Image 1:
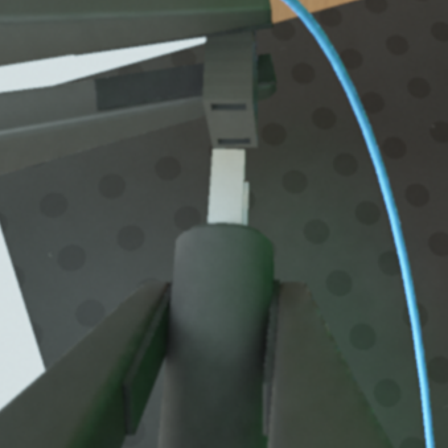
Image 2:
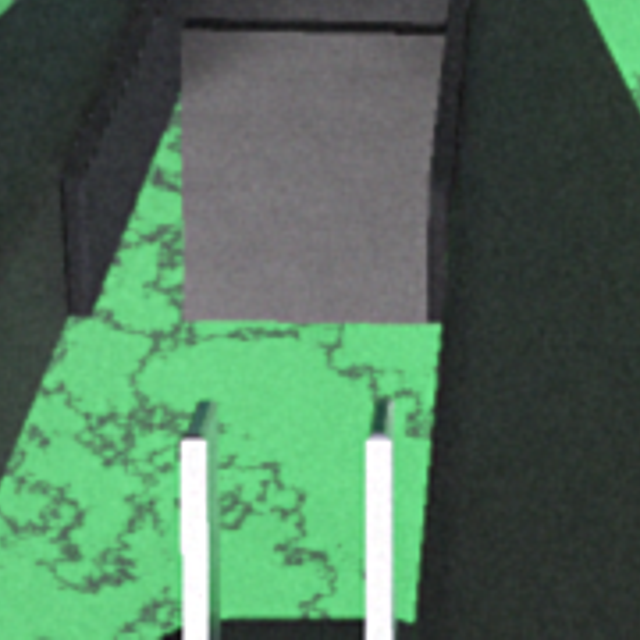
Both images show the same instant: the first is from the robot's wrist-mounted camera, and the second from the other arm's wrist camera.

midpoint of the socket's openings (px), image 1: (231, 124)
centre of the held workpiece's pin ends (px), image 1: (231, 166)
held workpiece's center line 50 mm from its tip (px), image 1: (218, 408)
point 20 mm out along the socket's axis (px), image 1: (229, 209)
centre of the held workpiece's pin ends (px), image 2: (290, 415)
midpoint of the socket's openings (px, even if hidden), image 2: (322, 294)
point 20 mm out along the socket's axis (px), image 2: (320, 564)
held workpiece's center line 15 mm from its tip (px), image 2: (292, 618)
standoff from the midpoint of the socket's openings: 8.9 mm
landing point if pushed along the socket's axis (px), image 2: (291, 294)
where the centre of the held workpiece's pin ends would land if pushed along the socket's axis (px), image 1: (232, 130)
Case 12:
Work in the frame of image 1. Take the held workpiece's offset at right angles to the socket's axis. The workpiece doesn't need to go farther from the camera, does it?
No, it doesn't.
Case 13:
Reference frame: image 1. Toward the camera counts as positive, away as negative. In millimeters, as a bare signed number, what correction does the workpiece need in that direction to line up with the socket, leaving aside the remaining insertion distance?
2.2
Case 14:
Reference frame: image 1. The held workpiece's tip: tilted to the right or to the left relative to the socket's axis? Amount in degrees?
right, 2°
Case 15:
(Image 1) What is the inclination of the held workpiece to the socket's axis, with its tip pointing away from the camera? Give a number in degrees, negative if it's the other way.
1
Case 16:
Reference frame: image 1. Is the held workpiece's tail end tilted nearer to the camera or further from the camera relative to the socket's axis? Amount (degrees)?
nearer, 1°
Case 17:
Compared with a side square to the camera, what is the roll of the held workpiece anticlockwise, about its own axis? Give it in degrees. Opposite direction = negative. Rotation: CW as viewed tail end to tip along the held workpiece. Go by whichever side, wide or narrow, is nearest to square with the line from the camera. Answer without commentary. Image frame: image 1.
6
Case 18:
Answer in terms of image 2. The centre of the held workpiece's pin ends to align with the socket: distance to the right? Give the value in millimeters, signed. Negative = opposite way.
2.2
